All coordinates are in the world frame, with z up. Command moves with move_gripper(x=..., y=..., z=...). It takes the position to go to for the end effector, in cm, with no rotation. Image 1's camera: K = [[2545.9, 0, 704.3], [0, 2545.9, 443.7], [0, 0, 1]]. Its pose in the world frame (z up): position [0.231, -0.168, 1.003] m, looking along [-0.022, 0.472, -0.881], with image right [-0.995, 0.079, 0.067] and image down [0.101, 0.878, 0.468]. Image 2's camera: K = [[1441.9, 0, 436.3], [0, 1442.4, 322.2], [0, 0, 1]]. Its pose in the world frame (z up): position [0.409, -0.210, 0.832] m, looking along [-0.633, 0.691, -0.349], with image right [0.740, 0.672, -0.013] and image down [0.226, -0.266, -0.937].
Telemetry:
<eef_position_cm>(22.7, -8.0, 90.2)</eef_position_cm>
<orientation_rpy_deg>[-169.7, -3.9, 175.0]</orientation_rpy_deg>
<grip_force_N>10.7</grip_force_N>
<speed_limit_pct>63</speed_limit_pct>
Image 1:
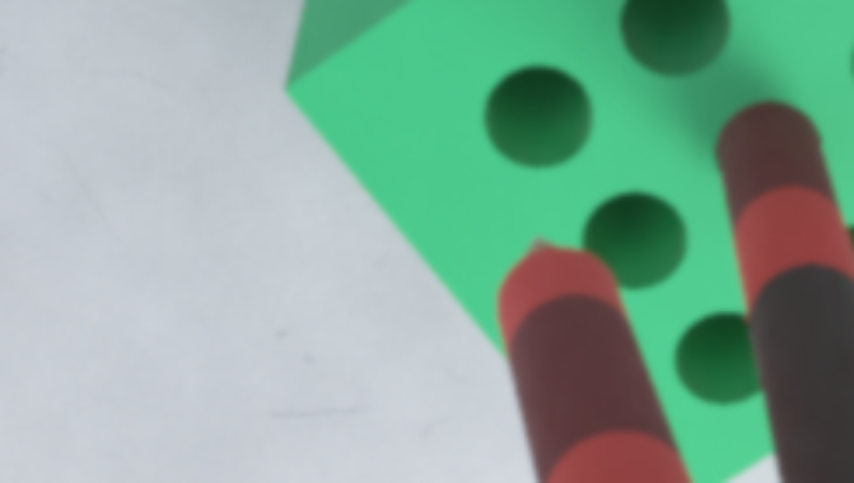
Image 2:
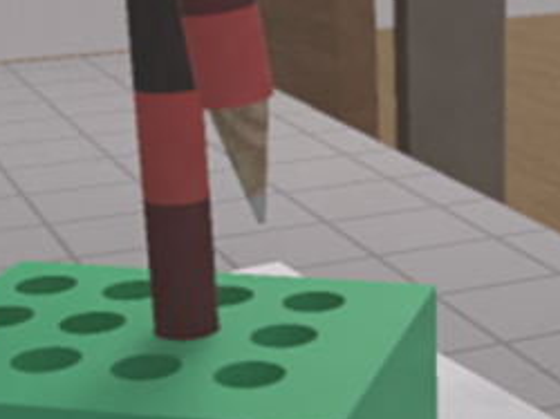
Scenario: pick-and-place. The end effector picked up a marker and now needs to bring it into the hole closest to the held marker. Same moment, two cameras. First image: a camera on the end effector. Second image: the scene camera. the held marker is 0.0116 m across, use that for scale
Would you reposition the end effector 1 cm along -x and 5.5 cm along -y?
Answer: move_gripper(x=21.7, y=-13.5, z=90.2)

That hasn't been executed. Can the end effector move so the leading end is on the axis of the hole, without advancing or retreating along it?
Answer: move_gripper(x=22.6, y=-8.4, z=90.2)
